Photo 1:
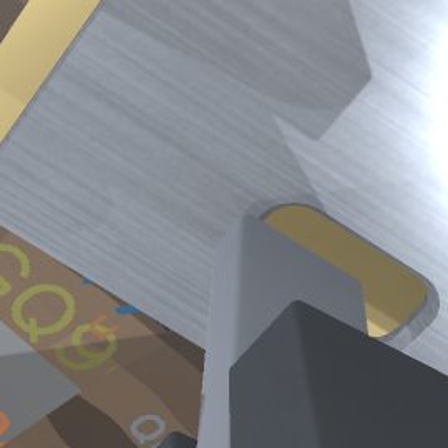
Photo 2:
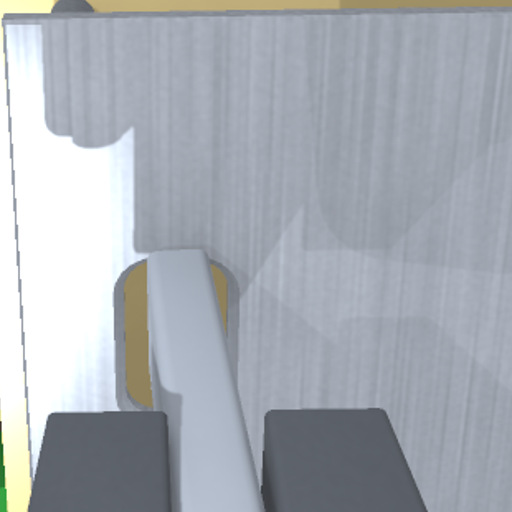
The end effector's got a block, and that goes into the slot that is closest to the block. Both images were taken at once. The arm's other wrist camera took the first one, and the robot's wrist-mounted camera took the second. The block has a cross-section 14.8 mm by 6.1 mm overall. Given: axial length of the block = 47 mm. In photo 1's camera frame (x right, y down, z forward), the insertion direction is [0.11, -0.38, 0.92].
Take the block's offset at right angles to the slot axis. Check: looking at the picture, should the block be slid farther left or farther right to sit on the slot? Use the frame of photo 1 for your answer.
Farther right

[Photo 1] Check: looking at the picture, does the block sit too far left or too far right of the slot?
Too far left

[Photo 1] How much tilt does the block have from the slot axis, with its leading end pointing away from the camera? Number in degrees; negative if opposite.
2

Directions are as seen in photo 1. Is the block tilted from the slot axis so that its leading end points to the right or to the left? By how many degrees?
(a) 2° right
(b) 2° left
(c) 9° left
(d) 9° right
b

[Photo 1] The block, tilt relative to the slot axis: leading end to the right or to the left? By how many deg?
Left, 2°

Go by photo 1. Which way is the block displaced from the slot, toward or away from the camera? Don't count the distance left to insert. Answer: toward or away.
toward

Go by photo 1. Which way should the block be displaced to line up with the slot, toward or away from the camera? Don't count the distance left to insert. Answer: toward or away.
away

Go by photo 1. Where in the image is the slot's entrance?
(334, 283)

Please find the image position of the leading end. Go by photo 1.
(288, 267)

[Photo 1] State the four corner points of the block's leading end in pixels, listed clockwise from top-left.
(244, 209), (366, 283), (330, 323), (210, 251)

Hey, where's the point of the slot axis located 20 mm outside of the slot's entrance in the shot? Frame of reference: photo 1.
(337, 443)

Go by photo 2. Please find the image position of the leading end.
(178, 312)

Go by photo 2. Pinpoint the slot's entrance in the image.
(176, 346)

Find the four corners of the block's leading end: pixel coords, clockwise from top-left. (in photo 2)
(146, 250), (208, 247), (208, 370), (149, 373)

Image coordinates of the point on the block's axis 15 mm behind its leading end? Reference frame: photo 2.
(195, 421)

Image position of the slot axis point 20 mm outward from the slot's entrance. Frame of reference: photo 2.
(186, 498)

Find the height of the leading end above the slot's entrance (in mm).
2.1 mm

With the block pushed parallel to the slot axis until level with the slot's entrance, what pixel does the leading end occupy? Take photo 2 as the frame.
(177, 299)

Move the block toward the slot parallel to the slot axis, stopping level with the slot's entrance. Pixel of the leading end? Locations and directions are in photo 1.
(289, 254)

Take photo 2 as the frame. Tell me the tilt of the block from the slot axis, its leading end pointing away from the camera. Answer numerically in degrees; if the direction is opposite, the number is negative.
-1
